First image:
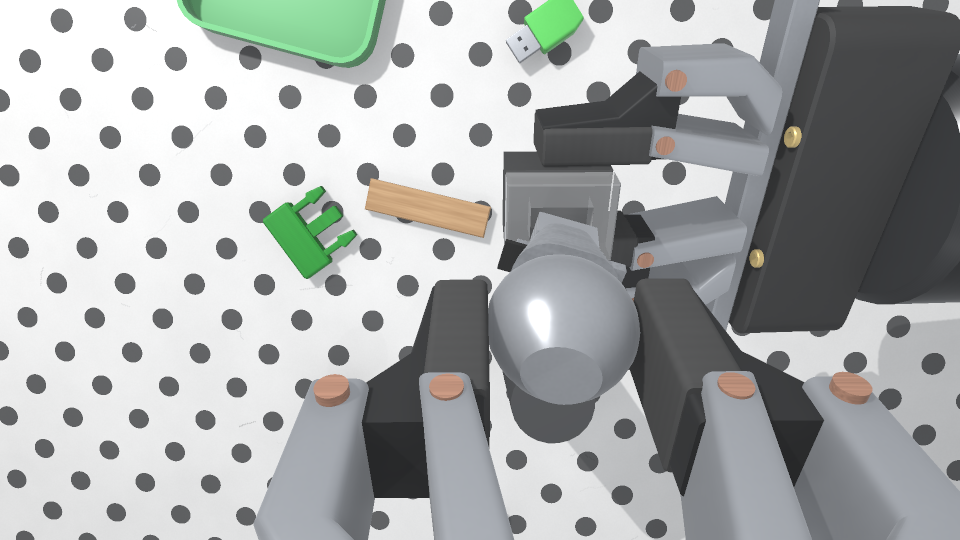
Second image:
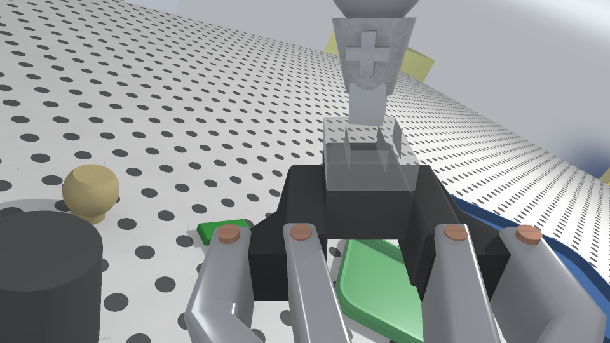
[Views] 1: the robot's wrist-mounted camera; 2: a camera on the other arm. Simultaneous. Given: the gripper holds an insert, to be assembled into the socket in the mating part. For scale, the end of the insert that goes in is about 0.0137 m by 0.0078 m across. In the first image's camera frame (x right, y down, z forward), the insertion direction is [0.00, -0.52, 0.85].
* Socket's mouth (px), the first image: (561,224)
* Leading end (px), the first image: (563,233)
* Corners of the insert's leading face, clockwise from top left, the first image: (540,211), (595,227), (584,253), (531,238)
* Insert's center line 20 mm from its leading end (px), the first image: (562,279)
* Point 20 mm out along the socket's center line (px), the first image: (573,268)
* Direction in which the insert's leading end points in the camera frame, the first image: [0.13, -0.52, 0.84]
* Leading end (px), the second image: (368,118)
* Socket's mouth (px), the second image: (365,136)
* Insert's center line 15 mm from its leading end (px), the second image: (372,53)
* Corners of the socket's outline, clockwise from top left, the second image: (345,124), (378,124), (388,150), (351,150)
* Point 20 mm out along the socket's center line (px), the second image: (373,54)
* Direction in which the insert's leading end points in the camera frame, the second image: [0.01, 0.92, 0.40]
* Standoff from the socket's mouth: 5 mm
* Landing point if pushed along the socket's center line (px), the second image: (366,136)
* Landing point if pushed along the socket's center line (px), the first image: (560,223)
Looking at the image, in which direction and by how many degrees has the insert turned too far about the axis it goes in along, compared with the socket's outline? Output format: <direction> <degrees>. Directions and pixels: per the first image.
clockwise 14
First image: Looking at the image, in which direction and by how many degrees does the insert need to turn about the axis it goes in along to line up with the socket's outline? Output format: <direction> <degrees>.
counterclockwise 14
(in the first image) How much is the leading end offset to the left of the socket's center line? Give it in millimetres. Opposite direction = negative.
0
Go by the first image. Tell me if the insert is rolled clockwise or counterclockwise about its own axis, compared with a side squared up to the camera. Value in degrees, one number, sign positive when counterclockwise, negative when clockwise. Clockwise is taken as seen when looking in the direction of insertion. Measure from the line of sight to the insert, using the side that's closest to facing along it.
-17
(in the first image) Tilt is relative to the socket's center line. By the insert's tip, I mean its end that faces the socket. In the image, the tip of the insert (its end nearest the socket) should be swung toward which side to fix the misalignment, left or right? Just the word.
left
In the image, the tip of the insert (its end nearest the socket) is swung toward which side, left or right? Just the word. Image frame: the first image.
right
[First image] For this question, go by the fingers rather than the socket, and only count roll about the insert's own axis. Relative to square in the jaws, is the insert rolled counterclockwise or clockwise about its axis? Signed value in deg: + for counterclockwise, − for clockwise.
-14
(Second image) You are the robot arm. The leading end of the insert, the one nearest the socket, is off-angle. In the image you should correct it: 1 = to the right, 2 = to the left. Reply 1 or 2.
2
